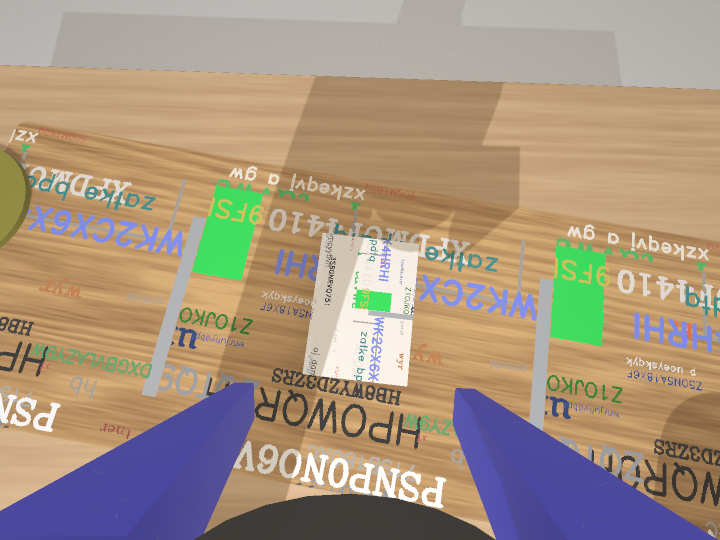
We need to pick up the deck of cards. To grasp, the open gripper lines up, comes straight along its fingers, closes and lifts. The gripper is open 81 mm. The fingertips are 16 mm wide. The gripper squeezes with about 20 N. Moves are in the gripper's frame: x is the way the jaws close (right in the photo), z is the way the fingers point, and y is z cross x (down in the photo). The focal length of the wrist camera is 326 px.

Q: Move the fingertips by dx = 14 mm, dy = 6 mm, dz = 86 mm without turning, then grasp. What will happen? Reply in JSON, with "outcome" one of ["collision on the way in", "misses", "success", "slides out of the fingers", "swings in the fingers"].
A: {"outcome": "collision on the way in"}

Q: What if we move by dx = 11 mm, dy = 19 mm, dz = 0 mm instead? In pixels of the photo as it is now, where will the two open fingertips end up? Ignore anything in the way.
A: (281, 443) and (475, 448)

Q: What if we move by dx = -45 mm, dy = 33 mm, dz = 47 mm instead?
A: (202, 406) and (346, 409)

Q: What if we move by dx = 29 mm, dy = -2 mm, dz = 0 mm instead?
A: (325, 397) and (524, 402)

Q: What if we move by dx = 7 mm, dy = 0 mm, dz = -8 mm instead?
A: (266, 412) and (478, 417)

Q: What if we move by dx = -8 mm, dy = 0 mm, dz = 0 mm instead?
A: (235, 399) and (435, 404)

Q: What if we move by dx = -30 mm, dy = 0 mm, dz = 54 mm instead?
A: (231, 346) and (373, 350)
